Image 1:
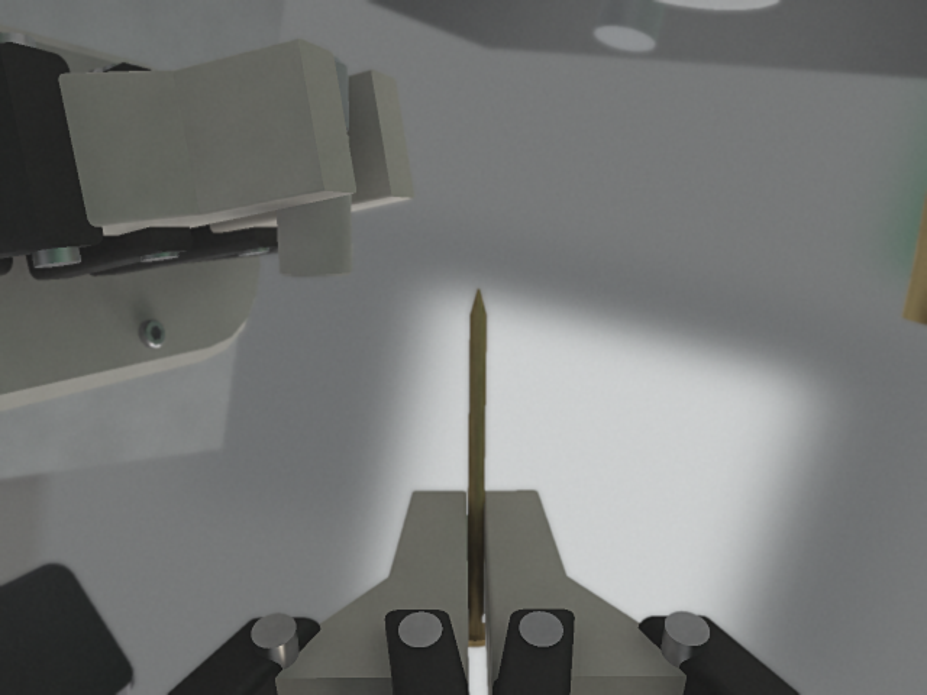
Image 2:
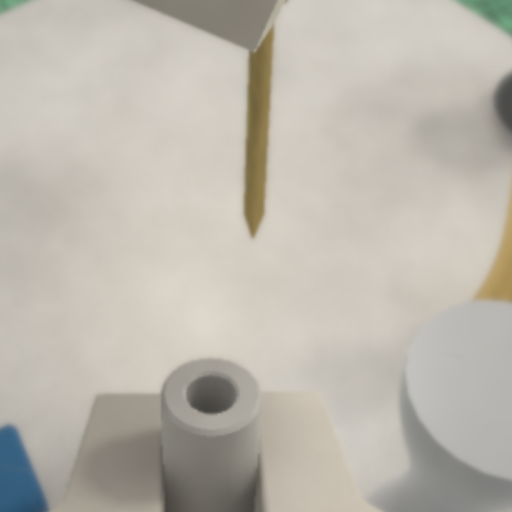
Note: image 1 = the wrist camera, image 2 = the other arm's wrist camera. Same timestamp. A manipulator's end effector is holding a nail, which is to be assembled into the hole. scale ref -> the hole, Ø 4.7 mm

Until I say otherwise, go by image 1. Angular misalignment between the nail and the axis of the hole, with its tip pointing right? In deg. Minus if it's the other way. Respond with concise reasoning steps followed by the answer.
Tip at (478, 287)
30 mm back along its center line: (476, 511)
If it were straight, that would be at (478, 511)
The difference has a component of 2.3 px left
At about 7.42 px/mm, that's 2.3 / 7.42 = 0.3 mm
Its rear end leans asin(0.3 / 30) = 1° that way, so its tip points right
Final answer: 1
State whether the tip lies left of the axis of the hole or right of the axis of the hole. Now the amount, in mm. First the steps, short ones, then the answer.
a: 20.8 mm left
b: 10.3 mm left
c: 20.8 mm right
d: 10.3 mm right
Tip at (478, 287), hole at (316, 275)
Gap along the axis ≈ 1.5 mm
Pushed straight in, it lands at (478, 275)
Its miss has a component of 162.2 px right
Scale that way ≈ 7.79 px/mm
Offset = 162.2 / 7.79 = 20.8 mm
Final answer: c
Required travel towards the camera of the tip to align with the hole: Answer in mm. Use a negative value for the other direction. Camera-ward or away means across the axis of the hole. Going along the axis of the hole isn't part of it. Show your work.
Image 1: tip at (478, 287), hole at (316, 275)
Image 2: tip at (252, 238), hole at (211, 392)
Let g be the gap along the axis, d the offset away from image 1's camera, and s the offset to the right in image 1
s ≈ 20.8 mm
In image 1 it looks 1.9 mm out along the axis: 1.0 g - 0.06 d + 0.01 s = 1.9
In image 2 it looks 4.3 mm across the axis (right is positive): 0.92 d + 0.4 s = 4.3
Solving: g = 1.4 mm, d = -4.4 mm
Final answer: -4.4
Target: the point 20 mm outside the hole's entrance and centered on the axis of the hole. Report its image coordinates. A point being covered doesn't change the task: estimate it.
(321, 423)
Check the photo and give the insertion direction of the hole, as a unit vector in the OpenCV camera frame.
[0.00, -0.99, -0.16]
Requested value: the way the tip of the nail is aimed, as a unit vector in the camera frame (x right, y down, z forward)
[0.01, -0.99, -0.16]
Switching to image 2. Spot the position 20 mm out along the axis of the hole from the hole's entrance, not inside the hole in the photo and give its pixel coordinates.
(213, 225)
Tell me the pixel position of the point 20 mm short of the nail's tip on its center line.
(259, 80)
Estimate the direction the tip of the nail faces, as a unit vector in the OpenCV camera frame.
[0.00, 0.79, 0.61]
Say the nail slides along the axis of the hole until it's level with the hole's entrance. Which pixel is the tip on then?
(252, 248)
